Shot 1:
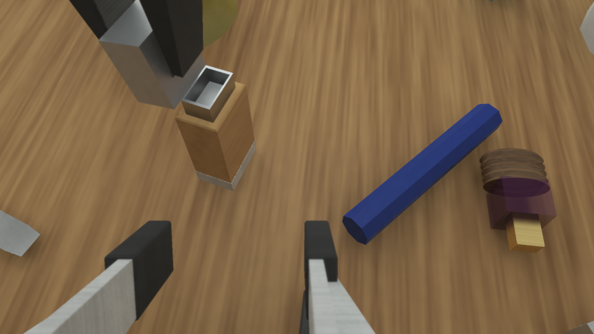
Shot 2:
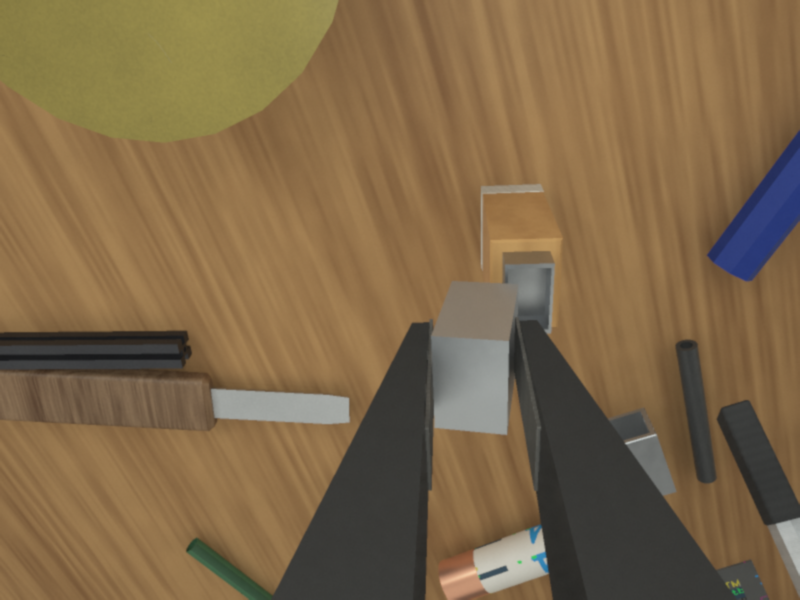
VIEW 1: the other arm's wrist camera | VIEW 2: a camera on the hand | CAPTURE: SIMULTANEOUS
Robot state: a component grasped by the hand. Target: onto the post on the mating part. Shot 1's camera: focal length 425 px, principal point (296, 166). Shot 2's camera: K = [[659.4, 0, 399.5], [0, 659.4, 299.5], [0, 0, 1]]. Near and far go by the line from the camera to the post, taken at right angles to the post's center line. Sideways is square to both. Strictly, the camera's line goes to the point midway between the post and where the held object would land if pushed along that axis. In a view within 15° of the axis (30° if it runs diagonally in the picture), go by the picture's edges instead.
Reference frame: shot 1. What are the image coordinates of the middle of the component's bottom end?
(173, 83)
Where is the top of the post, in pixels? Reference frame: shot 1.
(207, 86)
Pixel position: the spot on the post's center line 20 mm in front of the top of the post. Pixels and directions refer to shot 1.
(196, 46)
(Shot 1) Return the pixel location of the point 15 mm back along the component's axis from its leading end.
(156, 51)
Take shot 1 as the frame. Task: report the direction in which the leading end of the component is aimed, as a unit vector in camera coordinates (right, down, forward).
[0.16, 0.58, 0.80]
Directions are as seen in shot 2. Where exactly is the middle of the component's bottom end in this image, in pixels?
(484, 324)
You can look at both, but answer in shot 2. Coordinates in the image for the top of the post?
(528, 299)
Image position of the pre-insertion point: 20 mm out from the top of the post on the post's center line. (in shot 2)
(538, 339)
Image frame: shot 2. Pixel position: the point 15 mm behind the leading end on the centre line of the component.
(477, 355)
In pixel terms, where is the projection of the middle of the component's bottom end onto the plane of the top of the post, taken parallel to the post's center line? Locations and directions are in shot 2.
(484, 319)
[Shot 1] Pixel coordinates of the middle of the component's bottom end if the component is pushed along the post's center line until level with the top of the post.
(175, 88)
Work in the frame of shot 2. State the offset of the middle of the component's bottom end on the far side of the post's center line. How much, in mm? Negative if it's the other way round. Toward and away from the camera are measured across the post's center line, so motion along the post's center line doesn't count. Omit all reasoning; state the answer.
+3.5
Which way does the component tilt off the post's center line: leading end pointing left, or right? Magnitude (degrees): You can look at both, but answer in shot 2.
Right, 9.4 degrees
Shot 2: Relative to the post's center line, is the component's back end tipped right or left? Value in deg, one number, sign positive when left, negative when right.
+9.4
